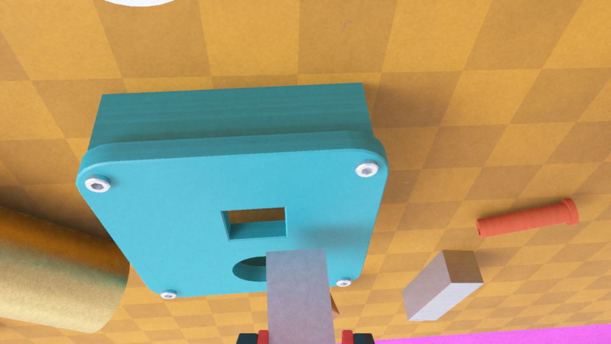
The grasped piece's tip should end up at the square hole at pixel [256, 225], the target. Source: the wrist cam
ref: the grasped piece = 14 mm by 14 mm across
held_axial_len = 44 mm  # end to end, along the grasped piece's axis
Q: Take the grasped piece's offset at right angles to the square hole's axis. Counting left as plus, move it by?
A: 9.4 mm
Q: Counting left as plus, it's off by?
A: -9.4 mm
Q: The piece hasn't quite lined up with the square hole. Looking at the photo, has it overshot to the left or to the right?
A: It has overshot to the right.
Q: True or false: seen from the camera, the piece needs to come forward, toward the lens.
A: True
